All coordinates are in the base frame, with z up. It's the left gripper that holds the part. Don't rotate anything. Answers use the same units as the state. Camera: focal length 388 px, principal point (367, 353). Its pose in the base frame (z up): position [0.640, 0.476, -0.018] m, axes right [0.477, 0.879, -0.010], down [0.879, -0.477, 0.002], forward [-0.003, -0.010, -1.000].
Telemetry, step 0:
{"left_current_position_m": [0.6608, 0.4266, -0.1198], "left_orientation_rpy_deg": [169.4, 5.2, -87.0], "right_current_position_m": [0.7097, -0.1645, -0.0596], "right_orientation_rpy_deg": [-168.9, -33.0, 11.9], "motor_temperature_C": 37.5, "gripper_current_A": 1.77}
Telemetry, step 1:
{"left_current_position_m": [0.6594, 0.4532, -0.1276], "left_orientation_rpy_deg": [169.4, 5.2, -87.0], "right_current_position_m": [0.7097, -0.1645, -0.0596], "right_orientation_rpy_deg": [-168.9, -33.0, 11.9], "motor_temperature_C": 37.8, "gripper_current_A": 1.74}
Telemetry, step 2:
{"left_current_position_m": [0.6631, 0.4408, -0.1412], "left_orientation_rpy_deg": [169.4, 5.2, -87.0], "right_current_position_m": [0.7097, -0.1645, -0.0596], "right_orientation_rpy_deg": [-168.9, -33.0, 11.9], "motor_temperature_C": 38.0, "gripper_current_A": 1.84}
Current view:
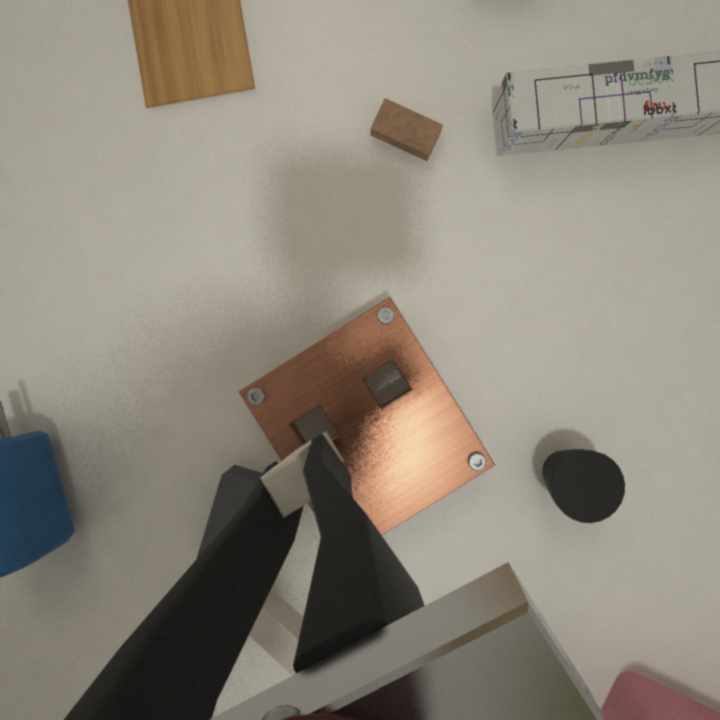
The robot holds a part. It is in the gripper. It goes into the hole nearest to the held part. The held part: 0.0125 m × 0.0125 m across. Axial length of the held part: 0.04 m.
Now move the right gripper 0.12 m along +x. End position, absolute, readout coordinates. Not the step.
[0.8297, -0.1645, -0.0596]
